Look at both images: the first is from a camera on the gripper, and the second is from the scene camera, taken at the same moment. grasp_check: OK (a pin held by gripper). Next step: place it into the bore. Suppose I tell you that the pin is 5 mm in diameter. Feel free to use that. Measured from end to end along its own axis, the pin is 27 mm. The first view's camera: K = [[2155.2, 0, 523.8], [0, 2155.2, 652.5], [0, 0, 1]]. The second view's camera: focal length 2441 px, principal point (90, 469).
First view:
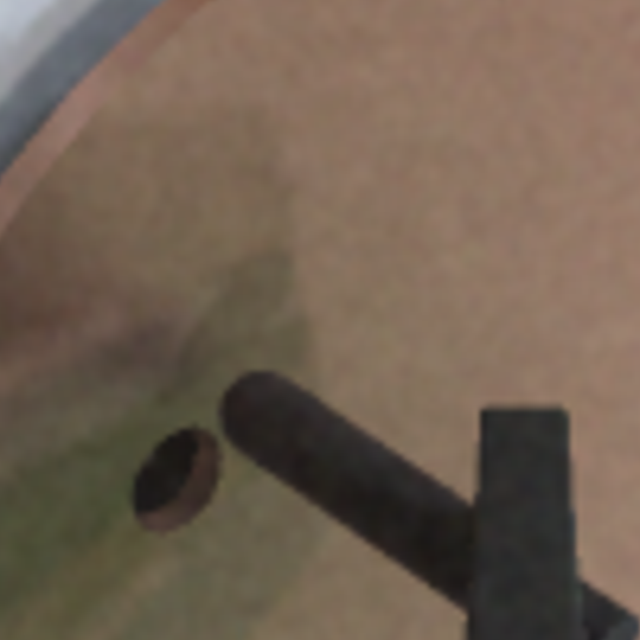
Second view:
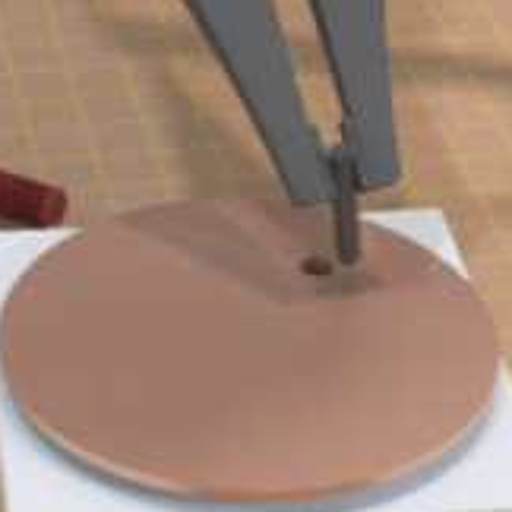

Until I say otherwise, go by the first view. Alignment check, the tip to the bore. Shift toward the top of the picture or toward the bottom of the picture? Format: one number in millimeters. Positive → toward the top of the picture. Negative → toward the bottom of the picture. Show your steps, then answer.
Tip at (232, 393), bore at (177, 480)
Gap along the axis ≈ 2.4 mm
Pushed straight in, it lands at (204, 376)
Its miss has a component of 102.4 px toward the top of the picture
Scale that way ≈ 17.56 px/mm
Offset = 102.4 / 17.56 = 5.8 mm
Final answer: -5.8
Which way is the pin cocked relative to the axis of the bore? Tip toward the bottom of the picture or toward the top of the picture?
up
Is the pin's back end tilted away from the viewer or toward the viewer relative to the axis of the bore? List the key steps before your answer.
Tip at (232, 393)
10 mm back along its center line: (364, 485)
If it were straight, that would be at (356, 467)
The difference has a component of 18.0 px away from the viewer
At about 11.13 px/mm, that's 18.0 / 11.13 = 1.6 mm
Its back end leans asin(1.6 / 10) = 9° that way, so its tip points toward the viewer
Final answer: away
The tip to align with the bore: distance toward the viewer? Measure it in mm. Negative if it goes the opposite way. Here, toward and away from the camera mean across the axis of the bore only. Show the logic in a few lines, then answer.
The first view: tip at (232, 393), bore at (177, 480)
The second view: tip at (349, 262), bore at (316, 267)
Let g be the gap along the axis, d the offset away from the first view's camera, and s the offset downward in the first view
s ≈ -5.8 mm
In the first view it looks -0.1 mm out along the axis: 0.76 g + 0.65 d + 0.02 s = -0.1
In the second view it looks 1.4 mm out along the axis: 0.83 g - 0.46 d + 0.31 s = 1.4
Solving: g = 2.3 mm, d = -2.7 mm
Final answer: -2.7
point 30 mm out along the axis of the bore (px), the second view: (326, 135)
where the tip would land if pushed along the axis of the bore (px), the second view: (348, 272)
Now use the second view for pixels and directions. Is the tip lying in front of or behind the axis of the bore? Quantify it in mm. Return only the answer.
in front, 0.9 mm
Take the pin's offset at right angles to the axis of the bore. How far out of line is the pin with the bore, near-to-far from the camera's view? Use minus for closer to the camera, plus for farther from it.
-0.9 mm
